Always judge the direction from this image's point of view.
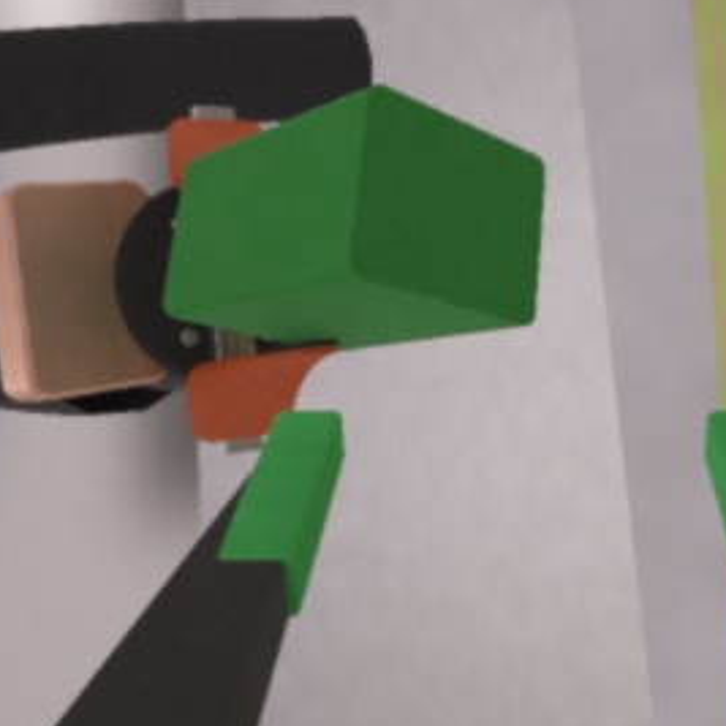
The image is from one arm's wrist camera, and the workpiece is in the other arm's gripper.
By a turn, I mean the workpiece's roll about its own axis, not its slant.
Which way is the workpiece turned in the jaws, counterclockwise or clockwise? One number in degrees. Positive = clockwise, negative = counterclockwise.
14.7
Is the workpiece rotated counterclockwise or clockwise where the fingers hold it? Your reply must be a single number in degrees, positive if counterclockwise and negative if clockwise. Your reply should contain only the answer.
-14.7
